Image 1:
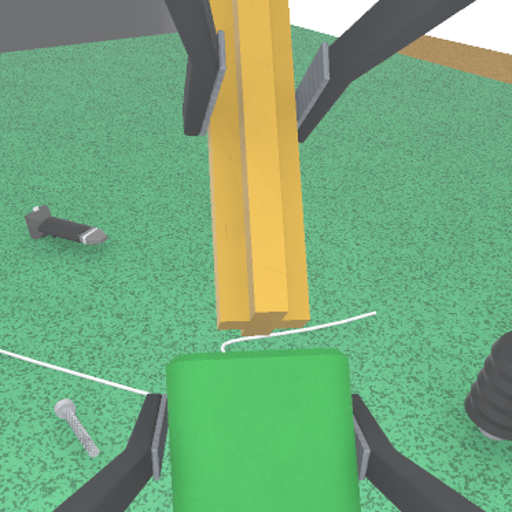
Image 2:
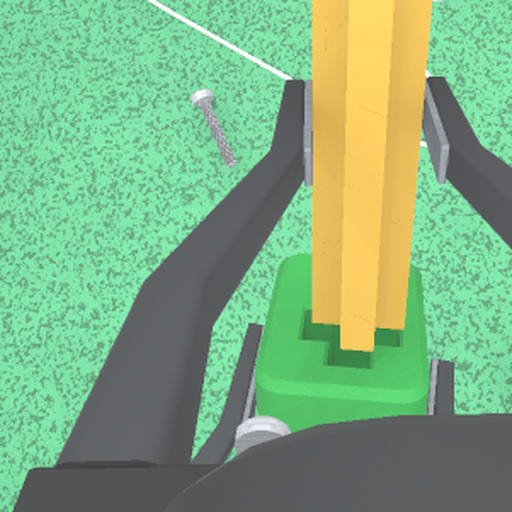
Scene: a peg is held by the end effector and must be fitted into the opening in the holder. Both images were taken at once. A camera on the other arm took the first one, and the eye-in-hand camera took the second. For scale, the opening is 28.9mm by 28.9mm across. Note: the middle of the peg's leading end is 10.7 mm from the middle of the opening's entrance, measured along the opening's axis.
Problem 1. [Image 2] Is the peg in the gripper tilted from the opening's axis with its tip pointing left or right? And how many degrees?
Left, 1°
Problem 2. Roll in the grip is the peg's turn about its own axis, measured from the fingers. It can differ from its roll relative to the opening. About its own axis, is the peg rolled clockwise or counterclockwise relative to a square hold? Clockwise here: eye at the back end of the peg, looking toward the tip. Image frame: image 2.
Clockwise
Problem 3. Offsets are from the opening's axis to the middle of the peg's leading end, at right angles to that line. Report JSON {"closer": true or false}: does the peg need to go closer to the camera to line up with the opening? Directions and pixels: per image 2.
{"closer": false}
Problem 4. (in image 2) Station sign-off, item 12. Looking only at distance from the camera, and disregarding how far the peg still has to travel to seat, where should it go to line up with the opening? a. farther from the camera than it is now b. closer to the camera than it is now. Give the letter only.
a
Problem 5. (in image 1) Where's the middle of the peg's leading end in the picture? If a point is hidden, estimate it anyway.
(262, 324)
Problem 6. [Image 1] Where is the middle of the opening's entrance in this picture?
(254, 365)
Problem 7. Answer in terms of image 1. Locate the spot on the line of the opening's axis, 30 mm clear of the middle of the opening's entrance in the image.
(247, 268)
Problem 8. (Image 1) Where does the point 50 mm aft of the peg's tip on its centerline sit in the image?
(253, 161)
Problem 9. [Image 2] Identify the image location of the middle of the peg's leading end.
(358, 314)
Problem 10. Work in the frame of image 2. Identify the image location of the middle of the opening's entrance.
(351, 324)
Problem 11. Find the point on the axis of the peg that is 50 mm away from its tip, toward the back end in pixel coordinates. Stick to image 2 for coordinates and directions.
(364, 163)
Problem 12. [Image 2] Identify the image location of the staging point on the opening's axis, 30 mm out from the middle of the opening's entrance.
(352, 245)
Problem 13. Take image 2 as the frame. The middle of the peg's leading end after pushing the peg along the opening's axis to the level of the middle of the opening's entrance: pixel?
(357, 341)
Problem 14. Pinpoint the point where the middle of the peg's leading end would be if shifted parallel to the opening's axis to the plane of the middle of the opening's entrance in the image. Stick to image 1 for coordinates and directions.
(265, 361)
